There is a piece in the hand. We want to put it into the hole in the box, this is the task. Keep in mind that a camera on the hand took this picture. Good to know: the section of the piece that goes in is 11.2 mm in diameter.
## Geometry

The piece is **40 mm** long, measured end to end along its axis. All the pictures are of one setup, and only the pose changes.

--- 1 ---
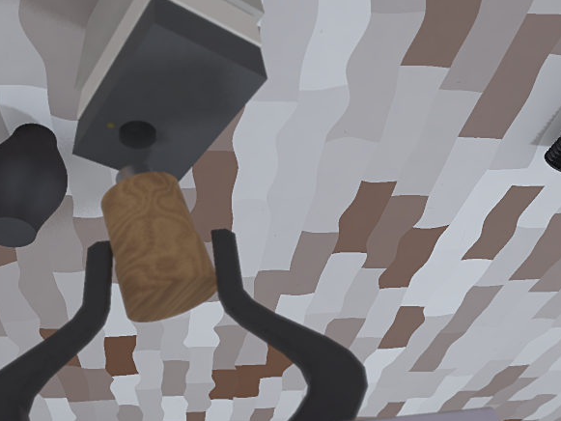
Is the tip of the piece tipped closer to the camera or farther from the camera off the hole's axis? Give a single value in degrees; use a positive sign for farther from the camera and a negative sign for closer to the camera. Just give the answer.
-7
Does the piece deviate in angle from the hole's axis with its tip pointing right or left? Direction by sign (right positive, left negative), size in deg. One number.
-18
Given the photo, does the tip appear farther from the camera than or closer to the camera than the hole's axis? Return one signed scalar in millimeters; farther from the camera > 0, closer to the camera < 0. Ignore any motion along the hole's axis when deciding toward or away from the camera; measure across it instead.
6.8
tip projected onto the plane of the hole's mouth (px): x=134, y=150

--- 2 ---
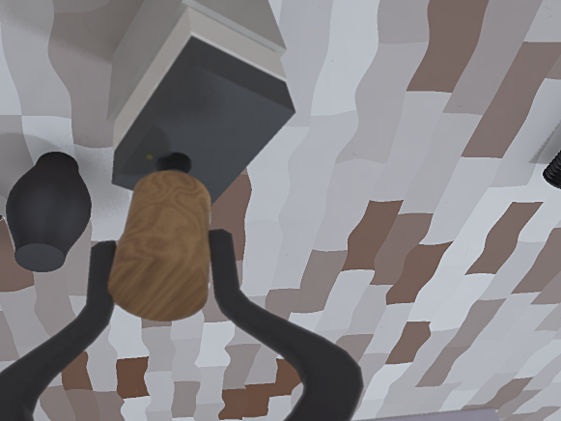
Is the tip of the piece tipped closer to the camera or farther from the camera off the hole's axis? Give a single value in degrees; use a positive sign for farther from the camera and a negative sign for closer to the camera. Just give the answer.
5
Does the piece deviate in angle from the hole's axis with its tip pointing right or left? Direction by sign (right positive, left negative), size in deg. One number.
8
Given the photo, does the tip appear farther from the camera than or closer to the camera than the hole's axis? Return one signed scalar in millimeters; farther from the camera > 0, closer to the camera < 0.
-2.3
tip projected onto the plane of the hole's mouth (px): x=173, y=160

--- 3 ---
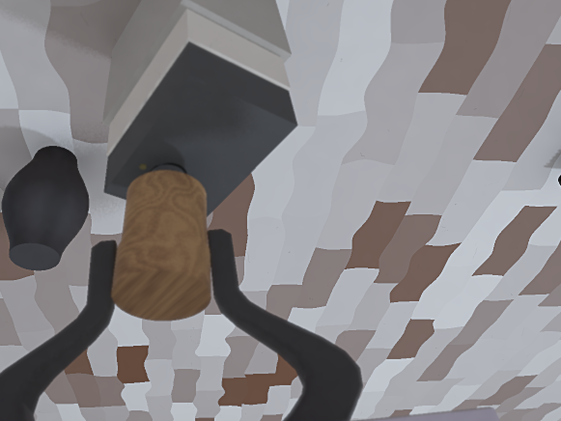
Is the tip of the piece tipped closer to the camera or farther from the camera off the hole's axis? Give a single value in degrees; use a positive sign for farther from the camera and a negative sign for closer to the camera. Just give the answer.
0
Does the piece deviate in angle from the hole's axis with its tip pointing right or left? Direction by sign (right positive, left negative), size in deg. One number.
2
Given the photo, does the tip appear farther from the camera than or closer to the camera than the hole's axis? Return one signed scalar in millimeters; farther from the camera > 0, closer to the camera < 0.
-2.0
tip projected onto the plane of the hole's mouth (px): x=167, y=171

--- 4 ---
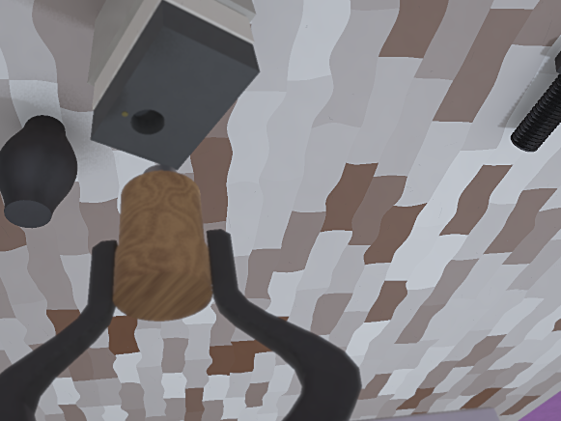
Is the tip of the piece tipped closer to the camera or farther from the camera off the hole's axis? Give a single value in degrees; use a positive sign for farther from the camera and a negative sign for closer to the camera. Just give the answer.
0
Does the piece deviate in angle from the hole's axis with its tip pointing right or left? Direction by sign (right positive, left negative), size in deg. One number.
0
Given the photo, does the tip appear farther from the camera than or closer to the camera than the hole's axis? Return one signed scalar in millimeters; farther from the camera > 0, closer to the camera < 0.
-3.9
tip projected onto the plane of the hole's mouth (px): x=158, y=113

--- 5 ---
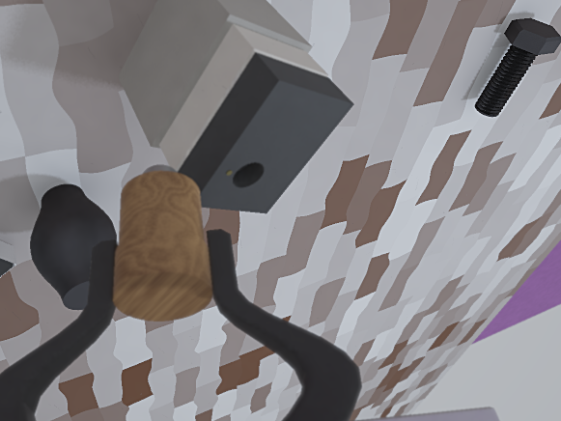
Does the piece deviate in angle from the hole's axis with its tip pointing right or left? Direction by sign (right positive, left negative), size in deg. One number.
17
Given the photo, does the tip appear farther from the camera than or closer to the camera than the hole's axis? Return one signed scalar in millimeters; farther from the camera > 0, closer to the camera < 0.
-23.8
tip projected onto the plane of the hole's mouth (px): x=158, y=172

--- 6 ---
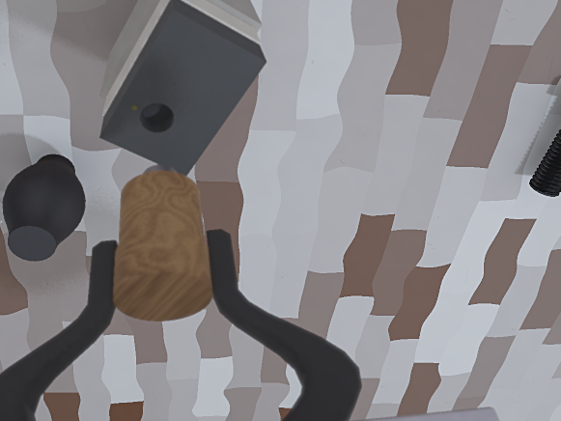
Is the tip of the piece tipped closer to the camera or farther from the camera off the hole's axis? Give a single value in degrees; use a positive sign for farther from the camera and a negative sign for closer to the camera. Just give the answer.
-13
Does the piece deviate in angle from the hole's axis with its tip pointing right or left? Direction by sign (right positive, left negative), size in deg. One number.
-2
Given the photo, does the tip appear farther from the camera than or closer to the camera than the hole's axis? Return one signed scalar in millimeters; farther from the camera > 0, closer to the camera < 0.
3.1
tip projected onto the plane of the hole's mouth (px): x=160, y=125

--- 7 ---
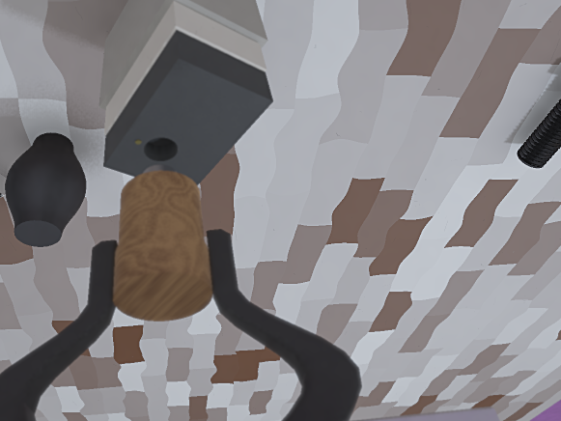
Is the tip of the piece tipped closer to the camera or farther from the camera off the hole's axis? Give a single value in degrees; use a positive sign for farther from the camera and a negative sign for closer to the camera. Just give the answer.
0
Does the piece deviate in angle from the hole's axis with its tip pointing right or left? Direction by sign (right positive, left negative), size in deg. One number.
0
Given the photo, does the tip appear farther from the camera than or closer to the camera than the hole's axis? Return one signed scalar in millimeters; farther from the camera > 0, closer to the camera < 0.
-11.1
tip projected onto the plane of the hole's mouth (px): x=158, y=126

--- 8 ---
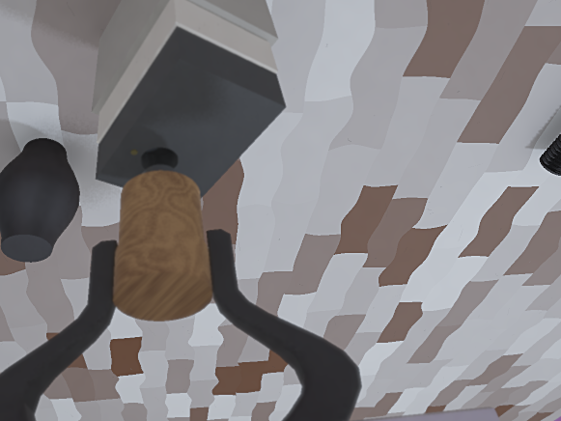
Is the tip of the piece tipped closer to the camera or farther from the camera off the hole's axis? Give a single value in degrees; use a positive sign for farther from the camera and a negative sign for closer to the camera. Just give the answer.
0
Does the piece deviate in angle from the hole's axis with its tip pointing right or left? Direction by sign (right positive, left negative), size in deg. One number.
0
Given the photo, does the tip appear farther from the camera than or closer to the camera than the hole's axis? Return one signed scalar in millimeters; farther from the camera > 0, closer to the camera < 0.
0.0
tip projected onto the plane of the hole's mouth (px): x=159, y=160
